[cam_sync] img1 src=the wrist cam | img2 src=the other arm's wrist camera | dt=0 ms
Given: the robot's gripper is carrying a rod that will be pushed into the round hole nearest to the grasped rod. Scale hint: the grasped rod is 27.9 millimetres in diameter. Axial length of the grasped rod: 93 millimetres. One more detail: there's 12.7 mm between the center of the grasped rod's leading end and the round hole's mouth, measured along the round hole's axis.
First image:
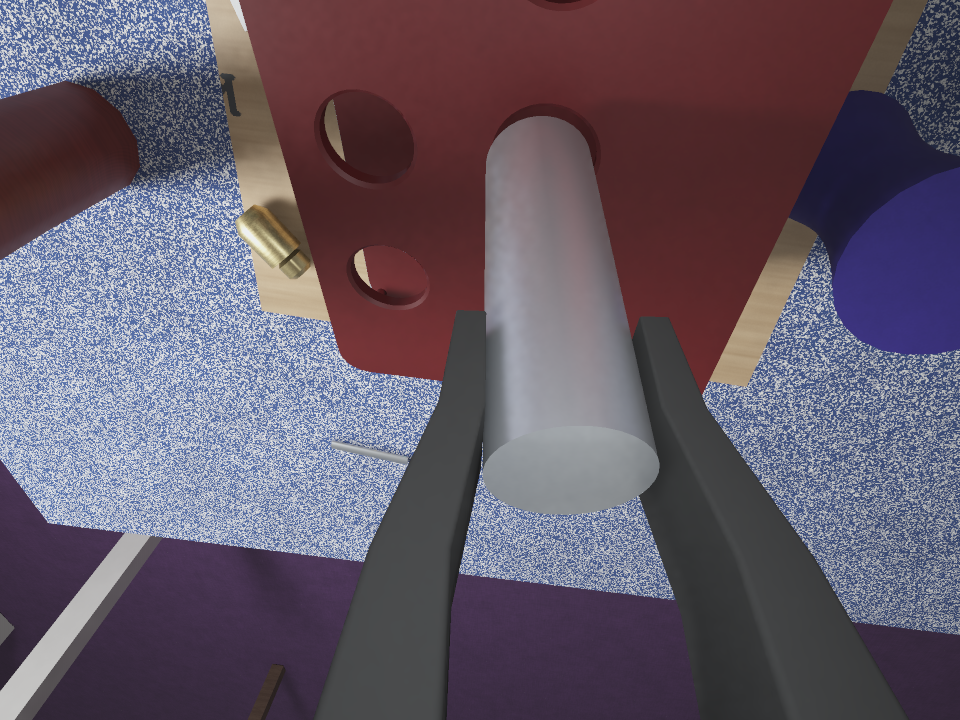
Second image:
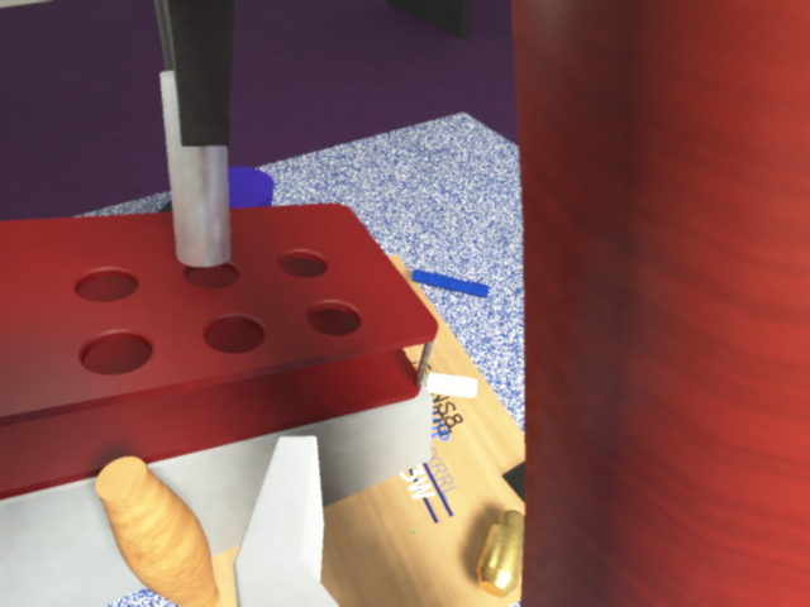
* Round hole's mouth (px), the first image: [545, 157]
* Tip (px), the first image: [538, 167]
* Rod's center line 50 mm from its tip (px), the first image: [551, 294]
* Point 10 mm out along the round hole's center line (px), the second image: [212, 257]
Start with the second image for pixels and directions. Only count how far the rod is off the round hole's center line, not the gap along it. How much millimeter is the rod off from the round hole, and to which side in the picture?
4 mm to the left
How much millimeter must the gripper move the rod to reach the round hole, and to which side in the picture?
4 mm to the right
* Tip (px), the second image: [204, 255]
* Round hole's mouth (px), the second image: [212, 272]
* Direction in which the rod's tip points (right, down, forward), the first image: [0.01, -0.75, 0.66]
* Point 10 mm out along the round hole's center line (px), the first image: [542, 176]
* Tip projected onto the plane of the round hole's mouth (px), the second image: [205, 274]
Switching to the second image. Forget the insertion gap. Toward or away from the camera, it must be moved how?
Away from the camera
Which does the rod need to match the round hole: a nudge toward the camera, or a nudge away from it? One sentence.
It needs a nudge away from the camera.
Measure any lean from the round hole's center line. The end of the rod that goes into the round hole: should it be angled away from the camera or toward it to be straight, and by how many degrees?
Away from the camera, 8°
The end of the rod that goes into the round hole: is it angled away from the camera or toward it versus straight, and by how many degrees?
Toward the camera, 8°
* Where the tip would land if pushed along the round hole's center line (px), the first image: [542, 143]
